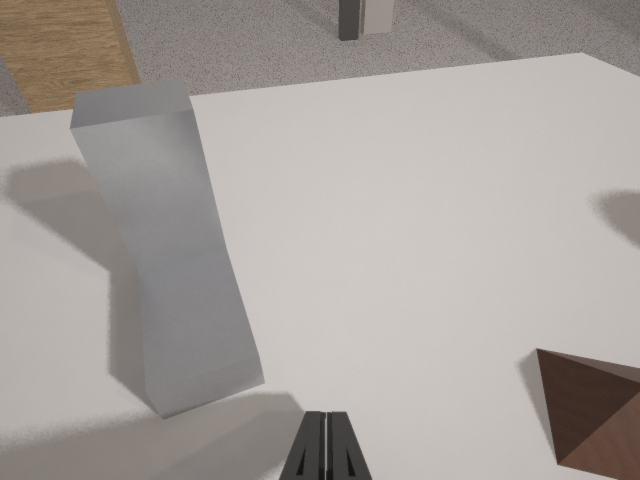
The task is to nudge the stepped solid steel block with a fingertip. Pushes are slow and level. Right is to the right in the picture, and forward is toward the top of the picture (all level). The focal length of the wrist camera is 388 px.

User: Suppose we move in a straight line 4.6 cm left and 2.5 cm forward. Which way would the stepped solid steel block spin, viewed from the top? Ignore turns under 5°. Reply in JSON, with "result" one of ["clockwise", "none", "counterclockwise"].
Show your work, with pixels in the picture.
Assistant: The push goes from [326, 428] to [183, 349].
In the picture, it goes mostly left.
The center of mass is at [176, 236]. Projected to the push's height, it's at [188, 272].
The push's line passes below the center of mass.
Pushing left, below the center of mass, turns it clockwise.
Answer: {"result": "clockwise"}

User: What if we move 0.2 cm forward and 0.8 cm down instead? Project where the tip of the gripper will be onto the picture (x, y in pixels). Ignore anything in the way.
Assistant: [327, 431]
